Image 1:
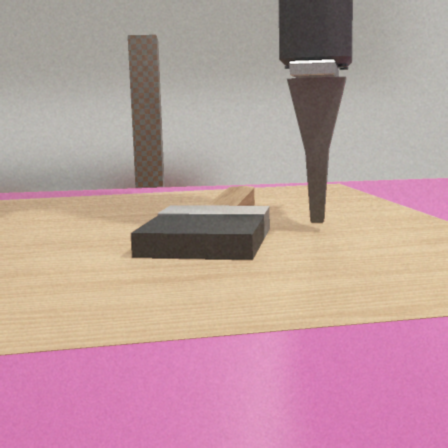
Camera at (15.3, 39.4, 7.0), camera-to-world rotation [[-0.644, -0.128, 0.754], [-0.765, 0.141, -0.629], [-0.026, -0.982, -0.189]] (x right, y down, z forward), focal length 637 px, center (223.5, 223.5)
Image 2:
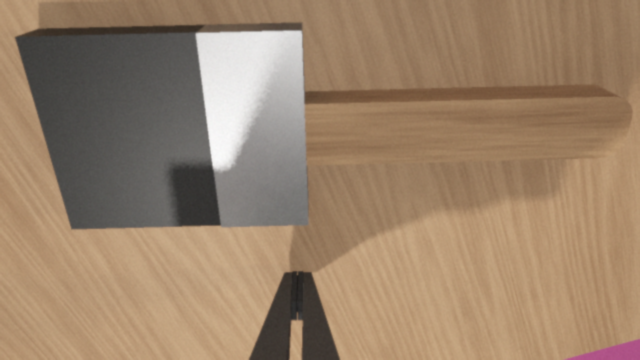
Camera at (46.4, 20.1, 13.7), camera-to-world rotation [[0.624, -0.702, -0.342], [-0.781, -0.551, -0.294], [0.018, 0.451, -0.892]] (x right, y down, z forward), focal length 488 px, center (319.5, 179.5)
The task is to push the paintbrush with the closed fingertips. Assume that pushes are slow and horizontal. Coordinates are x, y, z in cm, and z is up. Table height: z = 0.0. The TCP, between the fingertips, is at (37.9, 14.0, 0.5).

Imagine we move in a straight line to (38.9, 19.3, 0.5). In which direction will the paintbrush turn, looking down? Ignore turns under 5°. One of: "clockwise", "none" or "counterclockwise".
clockwise
